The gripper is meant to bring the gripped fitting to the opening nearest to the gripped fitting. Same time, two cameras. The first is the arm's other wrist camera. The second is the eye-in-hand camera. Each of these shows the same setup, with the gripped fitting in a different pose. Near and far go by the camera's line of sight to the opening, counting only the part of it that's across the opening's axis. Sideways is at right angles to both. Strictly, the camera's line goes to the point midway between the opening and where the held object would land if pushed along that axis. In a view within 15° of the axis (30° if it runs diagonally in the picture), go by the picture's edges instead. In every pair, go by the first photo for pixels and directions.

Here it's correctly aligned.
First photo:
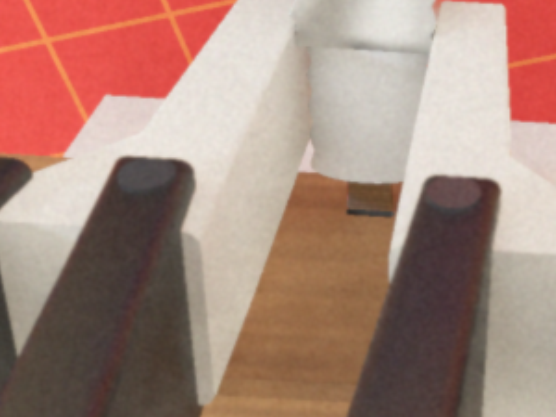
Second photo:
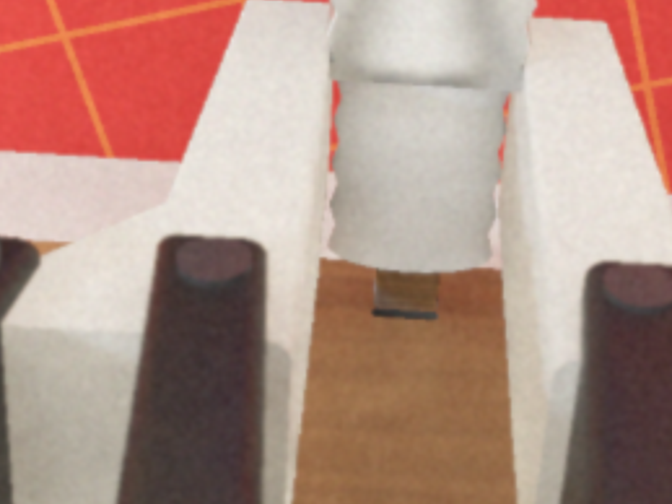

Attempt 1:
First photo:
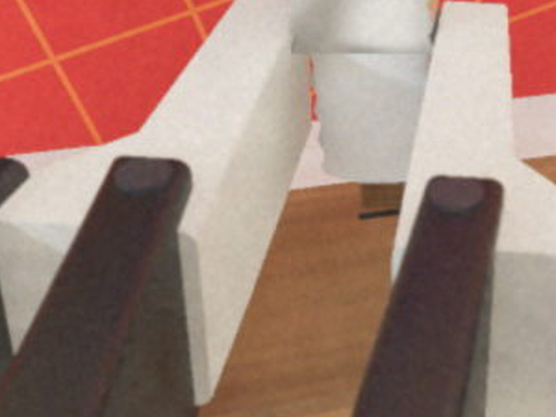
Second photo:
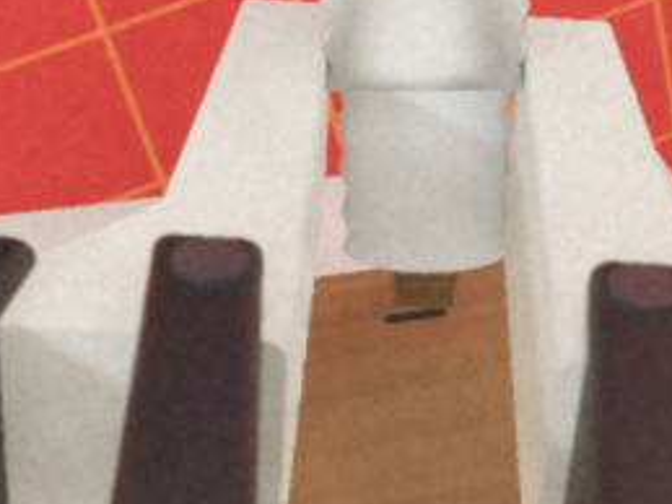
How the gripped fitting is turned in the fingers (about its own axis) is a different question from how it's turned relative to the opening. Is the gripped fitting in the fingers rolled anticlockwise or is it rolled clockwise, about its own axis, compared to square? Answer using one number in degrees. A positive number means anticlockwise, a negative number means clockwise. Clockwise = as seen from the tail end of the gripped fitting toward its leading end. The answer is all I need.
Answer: 0

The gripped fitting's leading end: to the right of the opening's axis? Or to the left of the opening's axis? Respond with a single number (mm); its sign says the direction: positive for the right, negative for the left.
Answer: 0.4

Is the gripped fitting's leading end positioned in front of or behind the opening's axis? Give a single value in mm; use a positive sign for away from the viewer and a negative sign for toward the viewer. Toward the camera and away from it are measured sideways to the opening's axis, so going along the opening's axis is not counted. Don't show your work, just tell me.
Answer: -2.0

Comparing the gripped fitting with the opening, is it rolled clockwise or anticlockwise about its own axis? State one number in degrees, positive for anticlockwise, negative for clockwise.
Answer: -19

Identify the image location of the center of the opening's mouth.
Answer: (381, 214)

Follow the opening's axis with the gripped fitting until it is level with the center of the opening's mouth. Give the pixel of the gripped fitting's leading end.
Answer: (384, 223)

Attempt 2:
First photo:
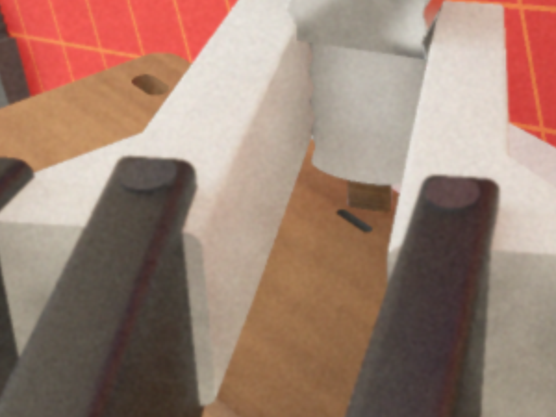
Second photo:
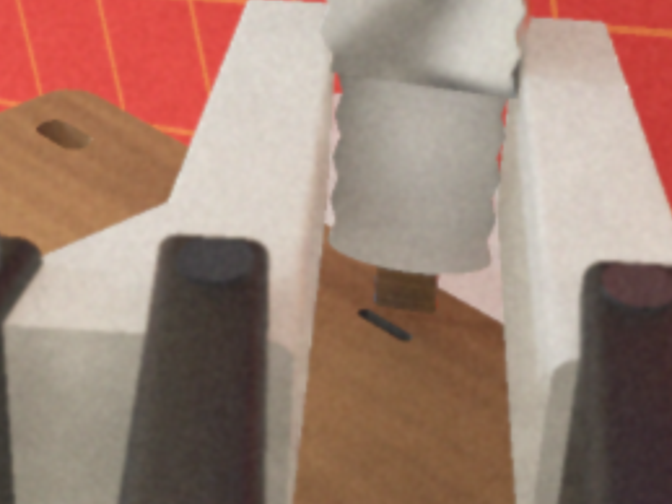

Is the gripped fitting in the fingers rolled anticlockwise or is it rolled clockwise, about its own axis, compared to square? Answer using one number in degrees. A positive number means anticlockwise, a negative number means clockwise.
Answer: -9

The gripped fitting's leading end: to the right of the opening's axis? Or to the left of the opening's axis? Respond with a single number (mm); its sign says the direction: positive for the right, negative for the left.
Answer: 1.9

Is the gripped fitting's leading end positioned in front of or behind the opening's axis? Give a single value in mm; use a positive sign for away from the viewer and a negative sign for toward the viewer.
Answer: 0.9

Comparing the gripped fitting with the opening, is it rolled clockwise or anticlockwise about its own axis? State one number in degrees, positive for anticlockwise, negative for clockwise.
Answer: 30

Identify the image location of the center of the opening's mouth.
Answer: (354, 220)

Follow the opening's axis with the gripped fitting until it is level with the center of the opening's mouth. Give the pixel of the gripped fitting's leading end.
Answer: (369, 215)

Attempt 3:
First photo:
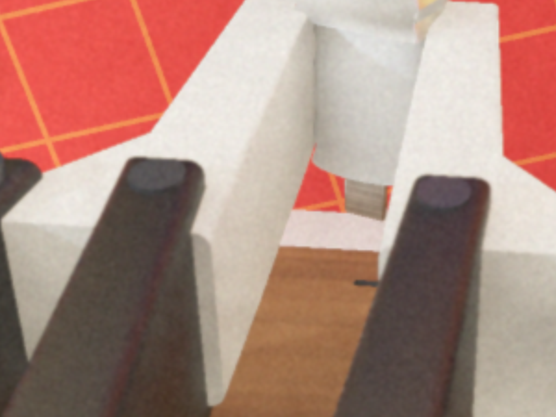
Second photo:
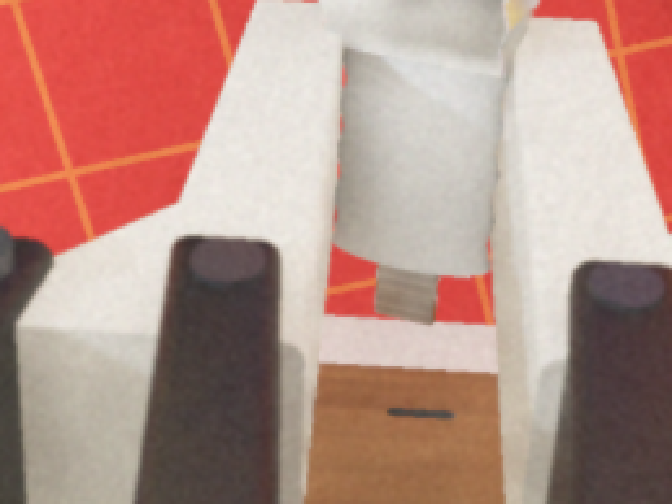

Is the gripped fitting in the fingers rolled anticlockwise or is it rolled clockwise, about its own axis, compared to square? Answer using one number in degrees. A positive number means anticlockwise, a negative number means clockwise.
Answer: -20

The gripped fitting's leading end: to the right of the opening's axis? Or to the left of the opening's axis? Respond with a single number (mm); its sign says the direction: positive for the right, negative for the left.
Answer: -1.7

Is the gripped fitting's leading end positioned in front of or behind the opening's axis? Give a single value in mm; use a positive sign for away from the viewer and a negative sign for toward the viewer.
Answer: 2.7

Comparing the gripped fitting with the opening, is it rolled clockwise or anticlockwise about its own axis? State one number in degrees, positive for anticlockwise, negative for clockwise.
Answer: -20

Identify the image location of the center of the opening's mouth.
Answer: (377, 284)

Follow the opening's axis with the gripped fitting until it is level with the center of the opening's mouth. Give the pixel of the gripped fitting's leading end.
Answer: (364, 272)

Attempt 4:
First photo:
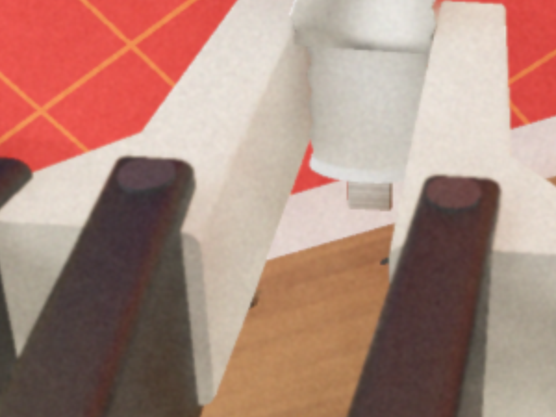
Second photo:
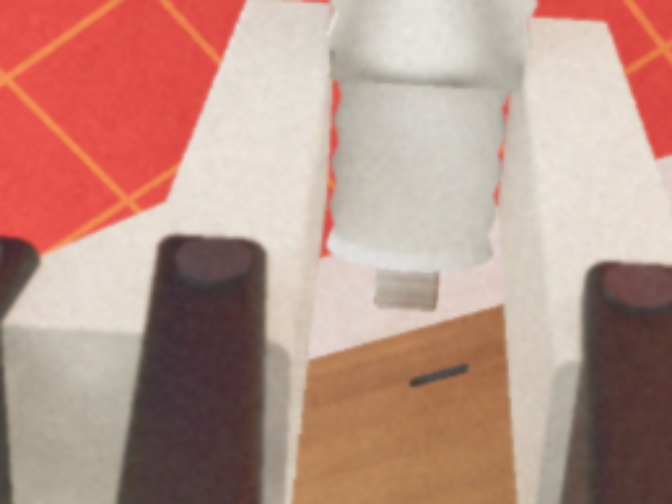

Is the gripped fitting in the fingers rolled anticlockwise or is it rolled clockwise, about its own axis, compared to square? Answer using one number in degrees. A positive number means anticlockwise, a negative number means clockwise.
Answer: 0

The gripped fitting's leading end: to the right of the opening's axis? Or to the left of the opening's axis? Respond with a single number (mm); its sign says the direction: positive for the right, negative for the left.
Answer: -0.7

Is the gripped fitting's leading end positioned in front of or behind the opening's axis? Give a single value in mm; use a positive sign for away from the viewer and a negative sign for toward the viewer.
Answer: -1.9

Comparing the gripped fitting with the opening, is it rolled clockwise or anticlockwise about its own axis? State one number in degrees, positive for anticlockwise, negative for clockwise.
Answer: -1

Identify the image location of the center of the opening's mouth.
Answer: (401, 256)

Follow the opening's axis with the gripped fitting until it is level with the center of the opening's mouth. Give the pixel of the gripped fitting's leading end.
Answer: (400, 266)
